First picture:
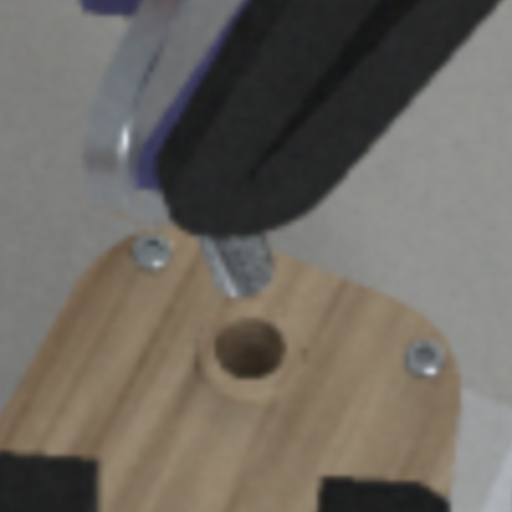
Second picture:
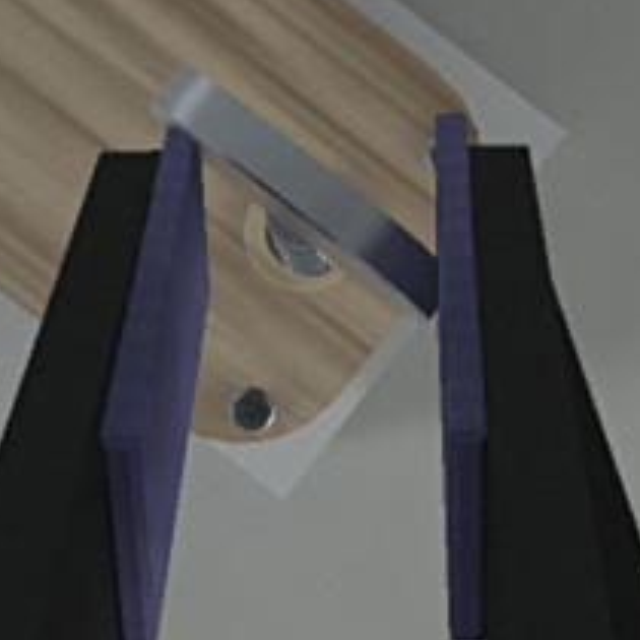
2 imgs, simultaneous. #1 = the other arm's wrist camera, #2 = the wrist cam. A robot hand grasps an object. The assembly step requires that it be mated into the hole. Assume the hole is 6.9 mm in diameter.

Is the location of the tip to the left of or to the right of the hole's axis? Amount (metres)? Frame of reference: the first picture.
Left, 0.0003 m

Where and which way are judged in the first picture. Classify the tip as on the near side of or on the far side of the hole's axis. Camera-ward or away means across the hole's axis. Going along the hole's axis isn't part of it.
Far side

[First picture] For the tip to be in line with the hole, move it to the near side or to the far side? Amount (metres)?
Near side, 0.0014 m

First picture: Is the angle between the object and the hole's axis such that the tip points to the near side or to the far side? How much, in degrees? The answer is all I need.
Far side, 1°

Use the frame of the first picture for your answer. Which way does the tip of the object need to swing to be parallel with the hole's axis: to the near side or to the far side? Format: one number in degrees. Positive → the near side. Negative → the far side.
+1

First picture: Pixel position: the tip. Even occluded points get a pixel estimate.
x=245, y=272

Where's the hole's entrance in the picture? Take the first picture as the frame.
x=250, y=348

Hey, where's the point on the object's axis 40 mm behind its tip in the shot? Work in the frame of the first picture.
x=149, y=36

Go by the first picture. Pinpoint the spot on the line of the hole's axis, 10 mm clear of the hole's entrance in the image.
x=249, y=296

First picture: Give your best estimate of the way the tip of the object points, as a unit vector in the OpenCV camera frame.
[0.13, 0.49, 0.86]

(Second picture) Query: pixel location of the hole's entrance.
x=303, y=231

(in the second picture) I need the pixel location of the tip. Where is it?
x=312, y=242

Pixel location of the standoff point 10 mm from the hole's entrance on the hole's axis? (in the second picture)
x=297, y=241

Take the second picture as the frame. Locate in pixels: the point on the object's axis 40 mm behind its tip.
x=297, y=180

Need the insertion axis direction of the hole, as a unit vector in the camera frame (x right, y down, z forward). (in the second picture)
[-0.01, 0.02, 1.00]

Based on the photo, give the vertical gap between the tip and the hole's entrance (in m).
0.0121 m

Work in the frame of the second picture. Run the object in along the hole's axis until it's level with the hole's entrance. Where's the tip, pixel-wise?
x=319, y=231

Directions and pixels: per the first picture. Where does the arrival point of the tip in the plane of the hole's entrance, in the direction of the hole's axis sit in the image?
x=246, y=335
